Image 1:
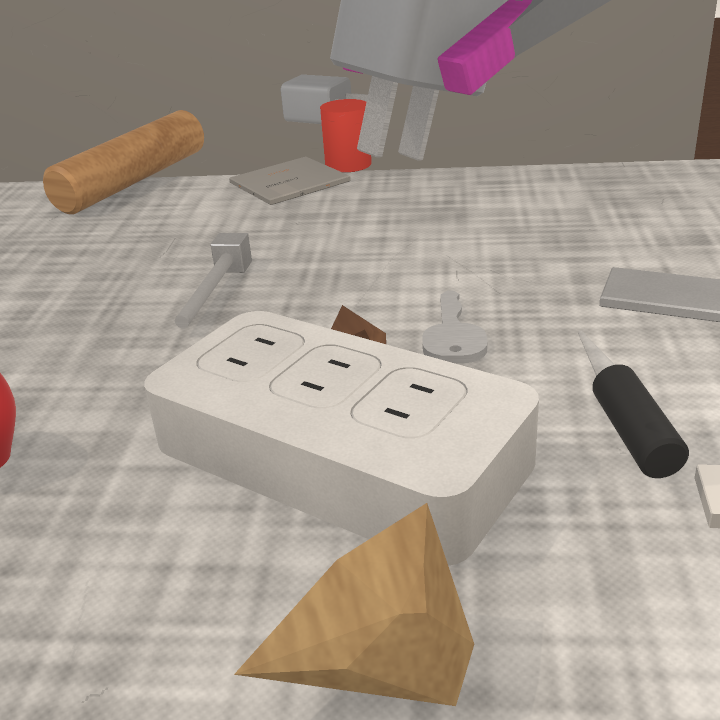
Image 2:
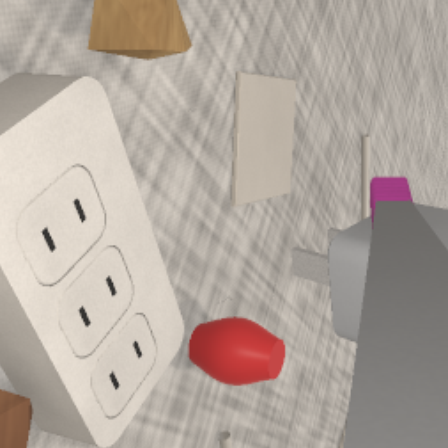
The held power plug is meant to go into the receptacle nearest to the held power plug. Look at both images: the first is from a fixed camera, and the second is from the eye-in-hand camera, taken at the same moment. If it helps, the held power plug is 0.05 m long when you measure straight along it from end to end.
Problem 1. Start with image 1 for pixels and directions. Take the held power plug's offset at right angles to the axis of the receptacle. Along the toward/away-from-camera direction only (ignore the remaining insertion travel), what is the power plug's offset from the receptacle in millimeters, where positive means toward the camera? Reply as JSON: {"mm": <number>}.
{"mm": 3.3}

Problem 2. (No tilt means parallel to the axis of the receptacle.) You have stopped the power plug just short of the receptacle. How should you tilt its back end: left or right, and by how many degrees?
Left, 15°

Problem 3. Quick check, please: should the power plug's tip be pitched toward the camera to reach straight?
No

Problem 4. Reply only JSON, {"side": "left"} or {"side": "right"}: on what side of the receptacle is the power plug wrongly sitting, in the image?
{"side": "left"}

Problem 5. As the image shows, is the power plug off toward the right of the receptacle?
No

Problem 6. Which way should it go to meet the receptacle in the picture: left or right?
Right
